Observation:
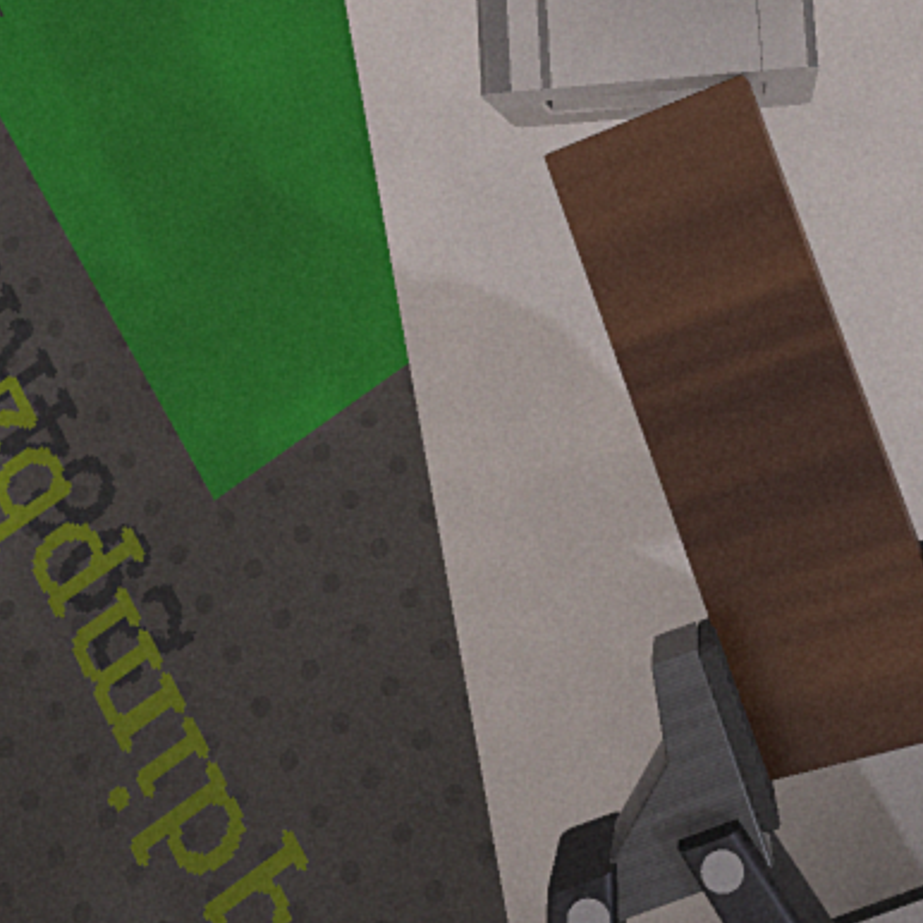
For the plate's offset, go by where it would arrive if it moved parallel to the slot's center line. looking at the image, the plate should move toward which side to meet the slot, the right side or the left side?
the right side
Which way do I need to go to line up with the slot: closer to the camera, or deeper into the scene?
Deeper into the scene.
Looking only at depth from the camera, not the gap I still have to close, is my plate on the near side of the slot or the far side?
It's on the near side.
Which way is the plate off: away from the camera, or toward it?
toward
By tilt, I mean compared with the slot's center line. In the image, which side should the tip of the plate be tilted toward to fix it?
Right
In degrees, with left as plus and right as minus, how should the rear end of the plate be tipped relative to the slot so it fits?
+16°
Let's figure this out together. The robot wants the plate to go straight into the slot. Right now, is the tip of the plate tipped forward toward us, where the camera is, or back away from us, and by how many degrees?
Forward toward us, 2 degrees.
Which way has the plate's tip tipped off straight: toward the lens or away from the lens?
Toward the lens, by 2°.
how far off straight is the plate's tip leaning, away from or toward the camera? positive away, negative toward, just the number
-2°
